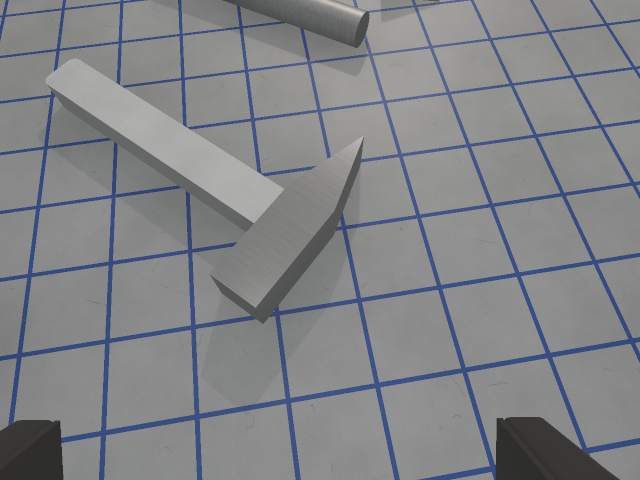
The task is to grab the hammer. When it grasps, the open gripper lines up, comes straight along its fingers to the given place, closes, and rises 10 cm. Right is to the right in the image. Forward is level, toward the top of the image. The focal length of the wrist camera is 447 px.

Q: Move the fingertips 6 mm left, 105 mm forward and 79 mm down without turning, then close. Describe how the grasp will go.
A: It slips out of the fingers as they lift.

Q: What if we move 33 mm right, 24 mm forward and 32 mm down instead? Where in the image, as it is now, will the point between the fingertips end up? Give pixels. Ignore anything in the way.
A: (401, 379)

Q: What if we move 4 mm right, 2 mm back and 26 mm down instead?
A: (301, 479)
